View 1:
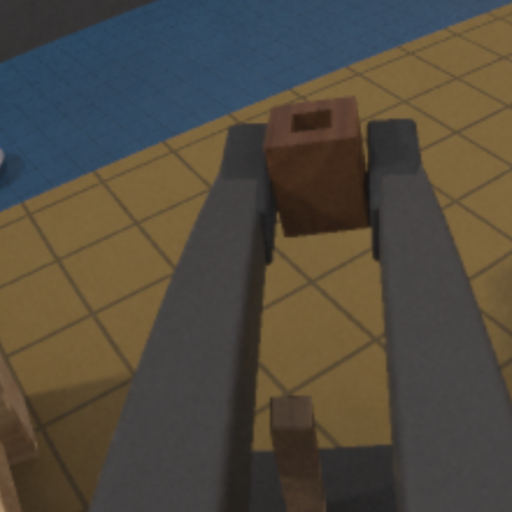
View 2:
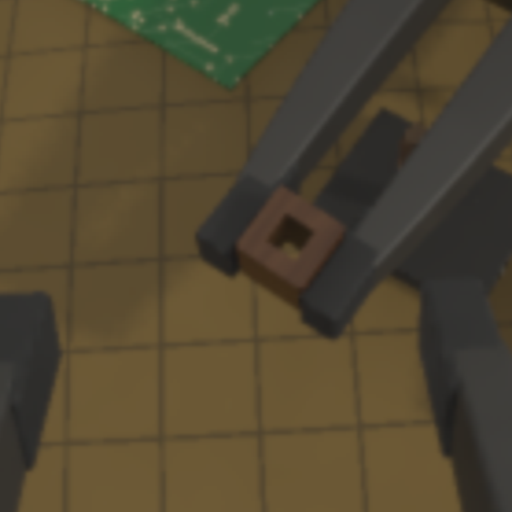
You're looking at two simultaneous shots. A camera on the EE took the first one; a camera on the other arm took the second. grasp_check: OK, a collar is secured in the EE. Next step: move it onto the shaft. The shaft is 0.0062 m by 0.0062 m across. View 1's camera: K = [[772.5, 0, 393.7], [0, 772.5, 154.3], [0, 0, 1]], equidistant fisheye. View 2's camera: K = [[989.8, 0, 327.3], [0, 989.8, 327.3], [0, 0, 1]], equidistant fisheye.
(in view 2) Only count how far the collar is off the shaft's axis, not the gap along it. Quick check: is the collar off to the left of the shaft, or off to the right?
It's off to the left.

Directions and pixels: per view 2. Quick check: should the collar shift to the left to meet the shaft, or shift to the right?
It should shift to the right.

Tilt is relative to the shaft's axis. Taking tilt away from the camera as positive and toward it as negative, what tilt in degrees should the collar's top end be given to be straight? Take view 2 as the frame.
+8°

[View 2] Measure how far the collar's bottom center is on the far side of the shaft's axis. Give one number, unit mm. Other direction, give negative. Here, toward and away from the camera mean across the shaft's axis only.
-35.3

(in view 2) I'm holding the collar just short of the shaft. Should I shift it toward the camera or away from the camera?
I should shift it away from the camera.

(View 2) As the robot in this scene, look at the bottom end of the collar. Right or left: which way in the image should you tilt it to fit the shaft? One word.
right

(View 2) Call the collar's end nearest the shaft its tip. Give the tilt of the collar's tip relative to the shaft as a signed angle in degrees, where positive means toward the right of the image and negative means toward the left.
-3°

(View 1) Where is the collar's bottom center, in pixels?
(328, 209)

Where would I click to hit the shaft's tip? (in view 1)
(290, 411)

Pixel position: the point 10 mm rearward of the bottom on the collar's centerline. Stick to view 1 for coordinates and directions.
(319, 163)

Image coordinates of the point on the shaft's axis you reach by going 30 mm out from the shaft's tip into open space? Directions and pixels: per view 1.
(268, 262)

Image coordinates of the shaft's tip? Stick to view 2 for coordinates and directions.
(418, 134)

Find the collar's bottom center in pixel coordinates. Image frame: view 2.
(290, 263)

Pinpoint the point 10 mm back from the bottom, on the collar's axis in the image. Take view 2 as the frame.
(290, 249)

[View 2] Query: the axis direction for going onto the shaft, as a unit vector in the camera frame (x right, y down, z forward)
[0.01, 0.36, 0.93]

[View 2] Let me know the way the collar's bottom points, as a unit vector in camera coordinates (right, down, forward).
[-0.03, 0.23, 0.97]

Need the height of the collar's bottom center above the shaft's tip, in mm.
1.7

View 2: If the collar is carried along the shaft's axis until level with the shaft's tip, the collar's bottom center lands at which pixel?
(291, 266)

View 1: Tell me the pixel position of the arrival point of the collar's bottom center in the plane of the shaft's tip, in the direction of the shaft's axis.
(328, 216)
